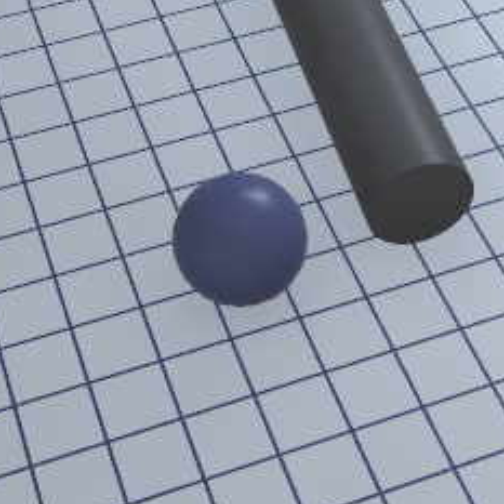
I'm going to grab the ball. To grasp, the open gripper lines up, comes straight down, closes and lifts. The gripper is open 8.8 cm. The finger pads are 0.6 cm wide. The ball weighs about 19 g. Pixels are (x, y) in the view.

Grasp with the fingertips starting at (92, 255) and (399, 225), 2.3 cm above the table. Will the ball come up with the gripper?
Yes
